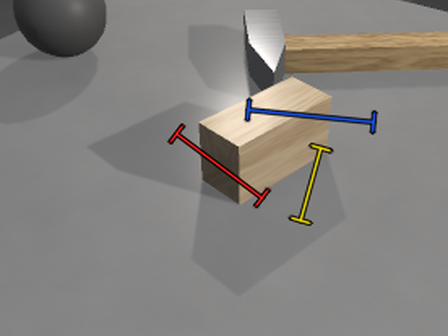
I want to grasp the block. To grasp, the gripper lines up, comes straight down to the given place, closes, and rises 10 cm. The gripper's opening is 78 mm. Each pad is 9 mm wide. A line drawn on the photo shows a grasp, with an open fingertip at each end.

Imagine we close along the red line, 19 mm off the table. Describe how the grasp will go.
It's held firmly, and lifts cleanly.
